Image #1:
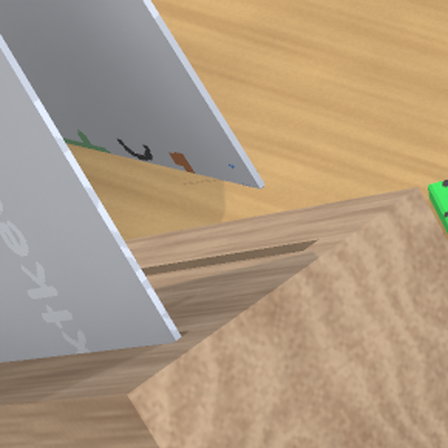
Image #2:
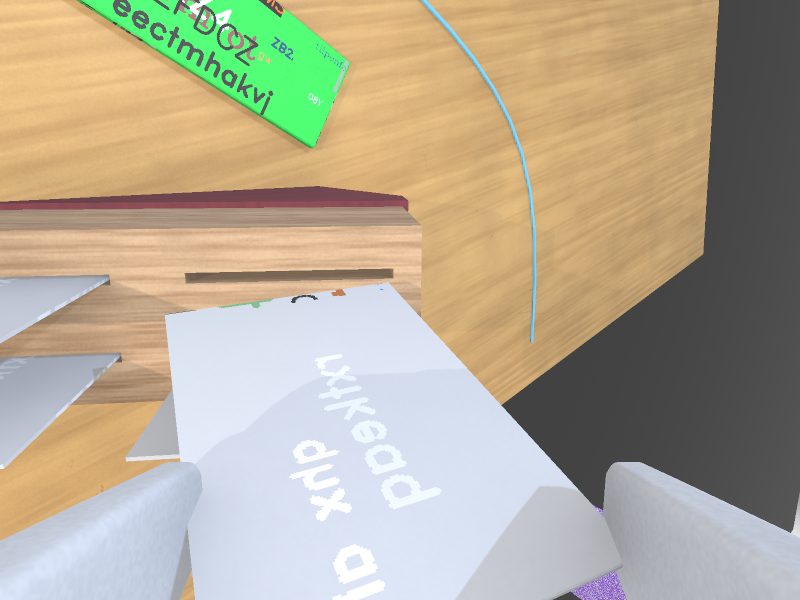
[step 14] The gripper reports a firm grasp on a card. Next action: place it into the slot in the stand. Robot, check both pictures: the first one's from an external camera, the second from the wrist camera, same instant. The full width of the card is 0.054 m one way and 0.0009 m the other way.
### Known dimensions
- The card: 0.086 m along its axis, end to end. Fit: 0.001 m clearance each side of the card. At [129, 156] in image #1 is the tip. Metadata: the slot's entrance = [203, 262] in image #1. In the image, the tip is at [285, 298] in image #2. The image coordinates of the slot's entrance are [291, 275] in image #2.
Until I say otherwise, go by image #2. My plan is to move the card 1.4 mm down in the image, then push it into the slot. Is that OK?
No. That move goes the wrong way. Swing the card's rear end 18° left and 12° up in the image, pivoting on its tip. Shift the card 1.4 mm up in the image. Then push it straight in.
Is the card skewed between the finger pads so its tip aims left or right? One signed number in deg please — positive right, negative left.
-24
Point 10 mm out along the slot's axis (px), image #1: [165, 198]
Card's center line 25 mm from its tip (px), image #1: [31, 8]
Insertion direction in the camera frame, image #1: [0.43, 0.83, 0.35]
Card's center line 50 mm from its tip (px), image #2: [355, 432]
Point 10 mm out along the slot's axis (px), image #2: [288, 285]
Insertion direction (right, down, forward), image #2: [-0.12, -0.27, 0.96]
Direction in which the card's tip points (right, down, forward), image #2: [-0.41, -0.44, 0.80]
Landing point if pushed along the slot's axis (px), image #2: [291, 280]
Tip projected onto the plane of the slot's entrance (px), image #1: [195, 267]
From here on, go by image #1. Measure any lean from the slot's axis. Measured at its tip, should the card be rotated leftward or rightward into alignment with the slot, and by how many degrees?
Leftward, 3°
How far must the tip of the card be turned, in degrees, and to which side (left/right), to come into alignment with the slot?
3 degrees, left
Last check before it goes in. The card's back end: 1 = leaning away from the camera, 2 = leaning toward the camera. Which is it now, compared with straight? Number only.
2
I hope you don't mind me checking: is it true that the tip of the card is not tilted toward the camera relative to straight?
Yes
